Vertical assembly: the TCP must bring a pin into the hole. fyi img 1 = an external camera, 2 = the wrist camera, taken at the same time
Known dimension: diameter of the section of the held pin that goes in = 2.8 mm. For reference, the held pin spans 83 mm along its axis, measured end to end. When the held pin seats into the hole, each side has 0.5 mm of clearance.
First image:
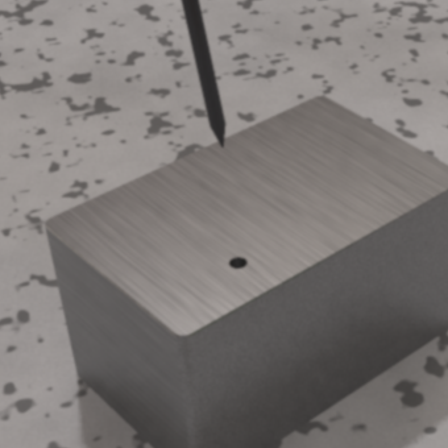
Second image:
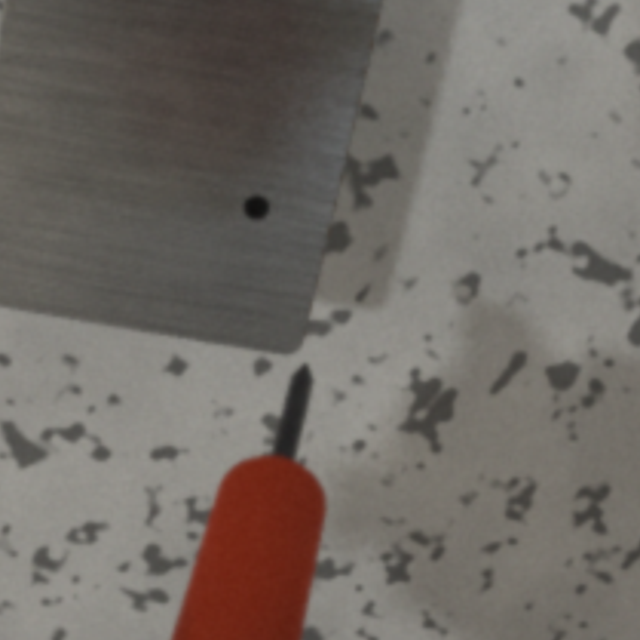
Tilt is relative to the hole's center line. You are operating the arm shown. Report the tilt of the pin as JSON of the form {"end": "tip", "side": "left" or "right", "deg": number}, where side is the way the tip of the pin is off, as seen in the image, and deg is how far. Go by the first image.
{"end": "tip", "side": "right", "deg": 7}
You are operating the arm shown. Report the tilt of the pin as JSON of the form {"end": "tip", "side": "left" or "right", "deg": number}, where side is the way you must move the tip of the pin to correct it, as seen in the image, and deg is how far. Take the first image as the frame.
{"end": "tip", "side": "left", "deg": 7}
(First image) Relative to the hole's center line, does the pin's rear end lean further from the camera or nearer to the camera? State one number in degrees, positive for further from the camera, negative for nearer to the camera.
7
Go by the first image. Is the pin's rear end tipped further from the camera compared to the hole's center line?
Yes
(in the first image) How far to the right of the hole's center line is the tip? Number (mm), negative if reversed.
-1.2
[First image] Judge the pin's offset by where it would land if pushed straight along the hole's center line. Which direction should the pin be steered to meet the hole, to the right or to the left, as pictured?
It should be steered to the right.
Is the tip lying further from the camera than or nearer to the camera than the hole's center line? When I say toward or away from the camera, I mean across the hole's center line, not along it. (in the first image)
Nearer
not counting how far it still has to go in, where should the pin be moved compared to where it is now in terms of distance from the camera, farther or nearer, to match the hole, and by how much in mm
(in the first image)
farther, 8.4 mm
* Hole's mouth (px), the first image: (238, 262)
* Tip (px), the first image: (222, 146)
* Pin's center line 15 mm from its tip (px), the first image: (204, 65)
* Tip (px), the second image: (306, 364)
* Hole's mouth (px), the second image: (256, 207)
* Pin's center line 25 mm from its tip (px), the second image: (279, 473)
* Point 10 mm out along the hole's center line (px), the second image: (259, 237)
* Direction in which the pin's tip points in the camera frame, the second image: [0.18, -0.31, 0.93]
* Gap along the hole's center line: 32.4 mm
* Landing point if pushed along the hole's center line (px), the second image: (291, 253)
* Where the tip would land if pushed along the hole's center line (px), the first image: (234, 290)
